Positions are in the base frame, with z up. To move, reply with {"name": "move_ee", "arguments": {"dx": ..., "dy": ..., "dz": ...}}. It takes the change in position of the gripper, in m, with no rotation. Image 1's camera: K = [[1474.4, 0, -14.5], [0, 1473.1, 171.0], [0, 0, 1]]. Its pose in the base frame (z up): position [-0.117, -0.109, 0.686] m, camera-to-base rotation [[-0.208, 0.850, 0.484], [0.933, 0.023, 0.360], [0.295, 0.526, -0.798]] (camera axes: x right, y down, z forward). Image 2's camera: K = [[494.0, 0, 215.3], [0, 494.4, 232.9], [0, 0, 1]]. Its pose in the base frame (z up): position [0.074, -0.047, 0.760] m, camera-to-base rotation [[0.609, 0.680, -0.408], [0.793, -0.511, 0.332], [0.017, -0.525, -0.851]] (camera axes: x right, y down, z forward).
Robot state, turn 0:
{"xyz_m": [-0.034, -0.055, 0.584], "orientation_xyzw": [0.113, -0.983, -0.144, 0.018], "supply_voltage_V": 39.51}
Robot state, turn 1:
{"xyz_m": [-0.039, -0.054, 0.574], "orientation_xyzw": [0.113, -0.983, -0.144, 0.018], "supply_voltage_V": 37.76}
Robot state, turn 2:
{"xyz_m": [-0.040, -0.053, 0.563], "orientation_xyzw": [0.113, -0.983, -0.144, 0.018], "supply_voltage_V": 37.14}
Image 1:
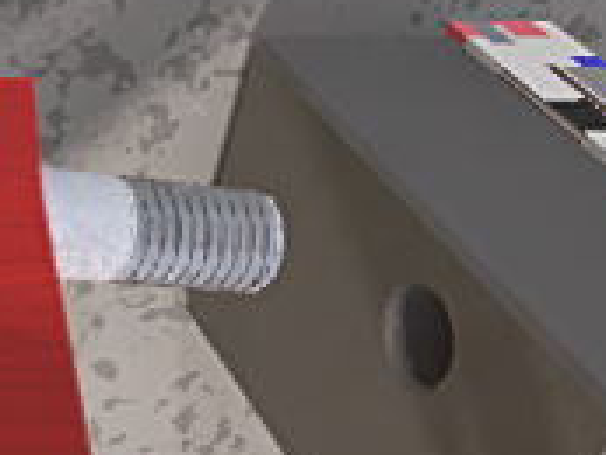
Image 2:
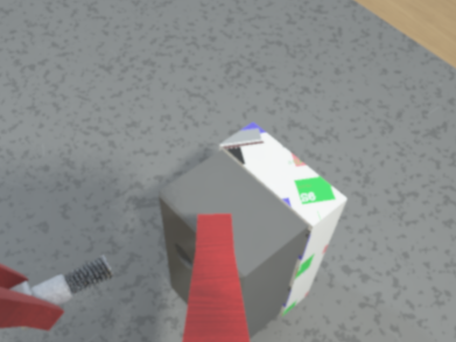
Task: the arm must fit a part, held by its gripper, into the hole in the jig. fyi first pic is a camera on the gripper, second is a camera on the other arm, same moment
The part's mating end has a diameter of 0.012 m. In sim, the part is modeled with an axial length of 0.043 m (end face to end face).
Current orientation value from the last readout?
[0.113, -0.983, -0.144, 0.018]
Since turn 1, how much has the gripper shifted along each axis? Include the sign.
[-0.001, 0.001, -0.011]
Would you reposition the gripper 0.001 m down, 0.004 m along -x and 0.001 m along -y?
{"name": "move_ee", "arguments": {"dx": -0.004, "dy": -0.001, "dz": -0.001}}
